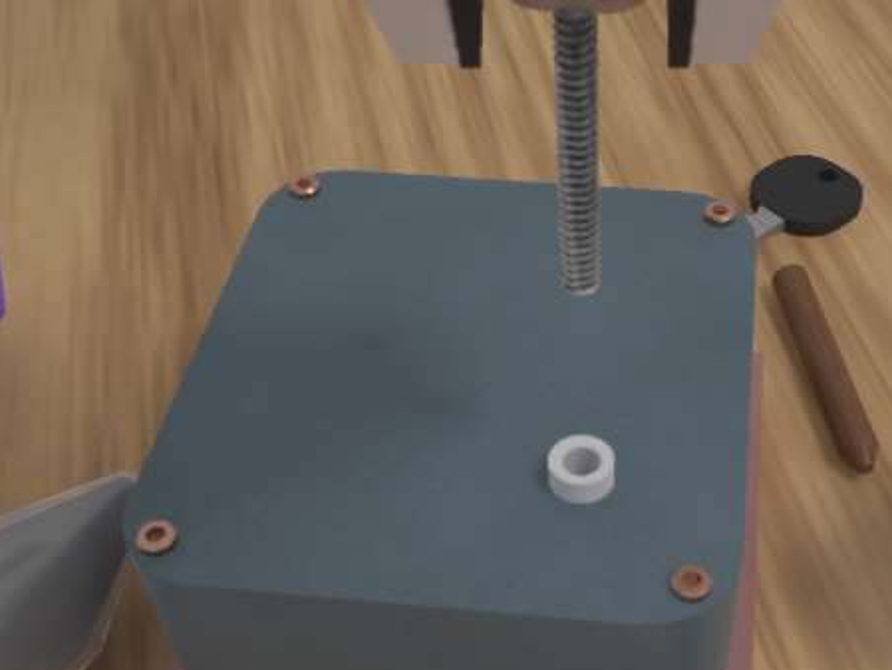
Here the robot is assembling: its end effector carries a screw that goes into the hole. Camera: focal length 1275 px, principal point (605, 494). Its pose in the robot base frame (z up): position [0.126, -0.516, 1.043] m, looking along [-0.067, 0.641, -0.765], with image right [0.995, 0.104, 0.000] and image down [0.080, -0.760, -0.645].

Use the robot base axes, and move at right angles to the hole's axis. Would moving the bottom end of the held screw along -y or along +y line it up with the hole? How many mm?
3.4 mm -y

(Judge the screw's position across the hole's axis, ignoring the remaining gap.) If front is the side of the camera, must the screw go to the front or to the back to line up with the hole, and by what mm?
To the front, 3.4 mm.

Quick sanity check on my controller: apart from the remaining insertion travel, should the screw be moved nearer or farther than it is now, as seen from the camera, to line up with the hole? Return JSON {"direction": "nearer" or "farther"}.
{"direction": "nearer"}
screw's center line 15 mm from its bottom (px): (578, 160)

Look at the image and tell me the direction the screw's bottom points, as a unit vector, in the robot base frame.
[0.00, 0.00, -1.00]
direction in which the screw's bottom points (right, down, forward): [0.00, 0.64, 0.76]

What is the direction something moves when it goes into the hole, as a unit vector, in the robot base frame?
[0.00, 0.00, -1.00]
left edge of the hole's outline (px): (562, 459)
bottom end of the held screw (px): (580, 285)
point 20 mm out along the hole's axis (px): (578, 329)

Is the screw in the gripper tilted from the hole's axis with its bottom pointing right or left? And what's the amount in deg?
0°
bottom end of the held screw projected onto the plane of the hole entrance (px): (583, 437)
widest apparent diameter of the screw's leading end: 38 px
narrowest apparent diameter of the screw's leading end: 25 px
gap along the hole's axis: 22.9 mm
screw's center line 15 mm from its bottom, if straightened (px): (578, 160)
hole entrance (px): (581, 459)
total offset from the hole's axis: 3.4 mm
